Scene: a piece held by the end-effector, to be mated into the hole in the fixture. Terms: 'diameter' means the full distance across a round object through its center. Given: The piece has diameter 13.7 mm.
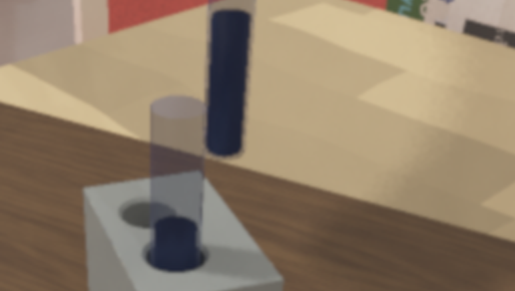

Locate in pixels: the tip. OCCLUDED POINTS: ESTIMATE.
(223, 151)

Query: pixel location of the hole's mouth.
(149, 211)

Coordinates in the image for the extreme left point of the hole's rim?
(121, 211)

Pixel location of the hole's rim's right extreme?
(177, 212)

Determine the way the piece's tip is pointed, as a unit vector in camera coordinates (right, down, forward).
[-0.01, 0.79, 0.62]

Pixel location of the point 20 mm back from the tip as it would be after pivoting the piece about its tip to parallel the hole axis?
(226, 91)

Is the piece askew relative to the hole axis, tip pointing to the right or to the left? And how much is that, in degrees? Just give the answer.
0°

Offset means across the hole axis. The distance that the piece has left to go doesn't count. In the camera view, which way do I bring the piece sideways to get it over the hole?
To the left

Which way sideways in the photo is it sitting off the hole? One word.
right

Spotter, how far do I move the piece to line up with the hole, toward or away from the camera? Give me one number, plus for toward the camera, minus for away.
+32 mm

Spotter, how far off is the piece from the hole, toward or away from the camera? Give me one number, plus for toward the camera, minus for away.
-32 mm

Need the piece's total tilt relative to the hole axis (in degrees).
0
